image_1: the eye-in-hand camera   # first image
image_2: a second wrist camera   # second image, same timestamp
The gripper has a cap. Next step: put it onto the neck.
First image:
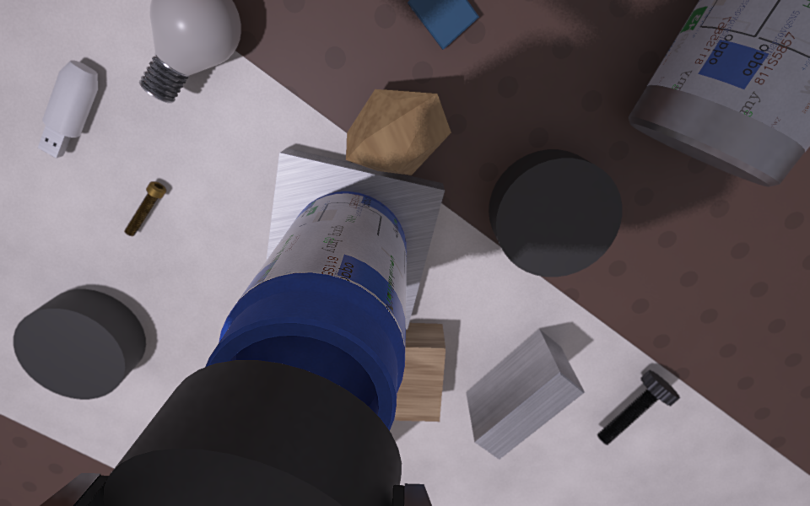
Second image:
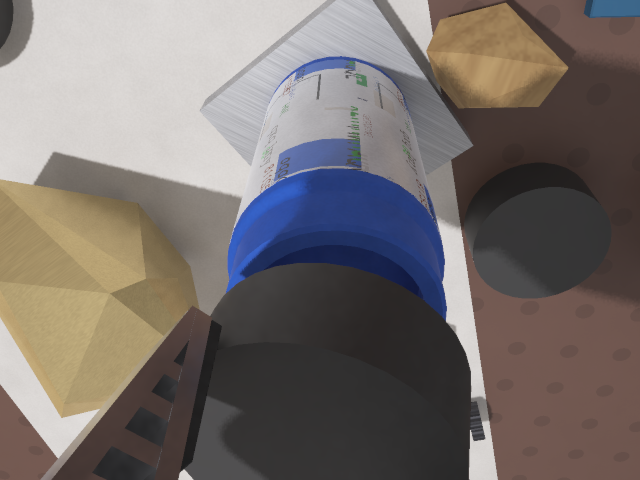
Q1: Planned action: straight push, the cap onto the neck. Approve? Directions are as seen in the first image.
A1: Not yet. Tilt the cap's rear end 5° to the right and 10° nearer to the camera, pivoting on its leading end. Then guide it straight on.
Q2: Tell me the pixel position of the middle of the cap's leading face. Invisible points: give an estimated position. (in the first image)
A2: [283, 450]
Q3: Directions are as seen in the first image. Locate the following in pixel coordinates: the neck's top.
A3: [298, 404]
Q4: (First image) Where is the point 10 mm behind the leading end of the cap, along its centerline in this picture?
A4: [265, 491]
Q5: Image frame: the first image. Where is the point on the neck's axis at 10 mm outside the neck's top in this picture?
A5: [289, 433]
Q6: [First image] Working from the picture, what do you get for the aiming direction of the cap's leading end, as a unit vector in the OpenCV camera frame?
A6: [0.16, -0.51, 0.85]
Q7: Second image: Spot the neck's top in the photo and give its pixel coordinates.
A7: [334, 320]
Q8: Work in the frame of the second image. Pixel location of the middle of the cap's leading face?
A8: [333, 370]
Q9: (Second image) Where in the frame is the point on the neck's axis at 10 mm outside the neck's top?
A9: [334, 353]
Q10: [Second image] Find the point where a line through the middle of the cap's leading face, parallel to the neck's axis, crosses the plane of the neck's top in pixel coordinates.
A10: [334, 320]
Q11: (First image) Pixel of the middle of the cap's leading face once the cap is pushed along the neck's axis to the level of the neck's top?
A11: [298, 404]
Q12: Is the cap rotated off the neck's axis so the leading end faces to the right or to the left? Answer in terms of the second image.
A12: Right
